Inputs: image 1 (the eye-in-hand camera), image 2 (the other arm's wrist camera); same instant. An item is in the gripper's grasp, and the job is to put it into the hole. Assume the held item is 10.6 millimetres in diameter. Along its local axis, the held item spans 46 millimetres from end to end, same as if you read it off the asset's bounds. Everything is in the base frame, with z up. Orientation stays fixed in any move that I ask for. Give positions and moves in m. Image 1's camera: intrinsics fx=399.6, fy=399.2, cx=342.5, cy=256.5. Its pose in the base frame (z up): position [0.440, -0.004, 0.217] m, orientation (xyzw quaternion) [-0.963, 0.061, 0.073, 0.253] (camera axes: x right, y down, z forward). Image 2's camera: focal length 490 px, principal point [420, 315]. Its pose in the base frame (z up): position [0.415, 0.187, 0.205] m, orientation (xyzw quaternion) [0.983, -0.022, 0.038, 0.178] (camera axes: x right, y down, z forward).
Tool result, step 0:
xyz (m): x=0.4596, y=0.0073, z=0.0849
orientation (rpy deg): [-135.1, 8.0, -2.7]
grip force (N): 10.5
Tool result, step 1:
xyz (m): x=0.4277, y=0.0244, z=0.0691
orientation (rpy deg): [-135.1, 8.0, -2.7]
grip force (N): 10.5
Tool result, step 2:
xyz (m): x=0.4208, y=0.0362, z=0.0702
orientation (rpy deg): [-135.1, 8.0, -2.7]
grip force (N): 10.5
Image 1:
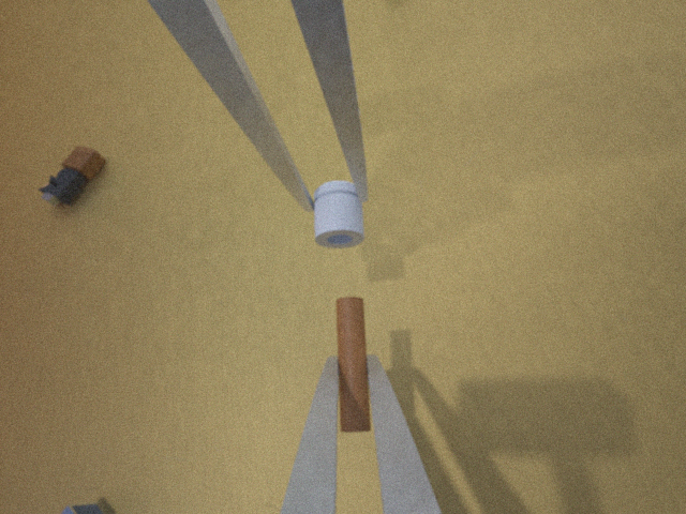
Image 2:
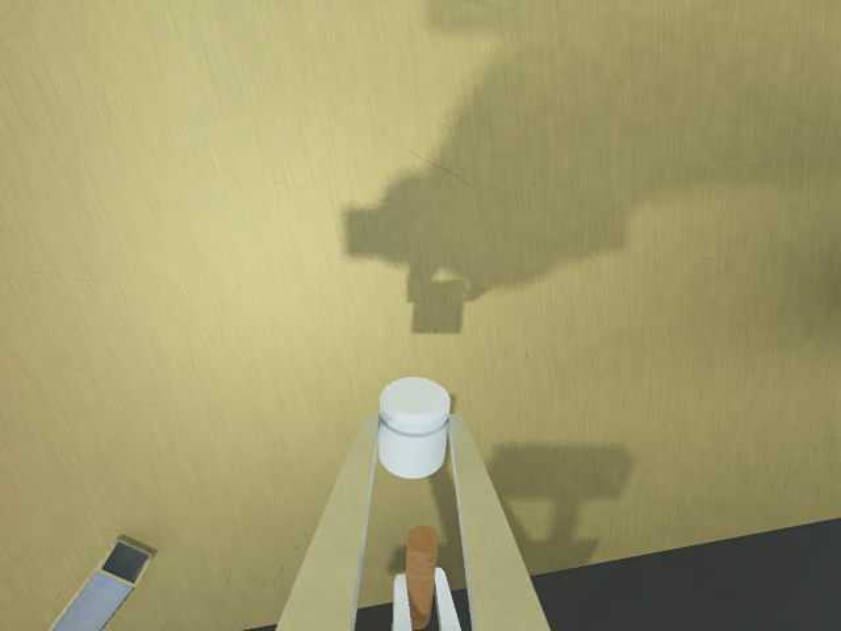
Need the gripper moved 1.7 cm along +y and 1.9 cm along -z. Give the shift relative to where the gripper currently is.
x=0.0000, y=0.0170, z=-0.0190
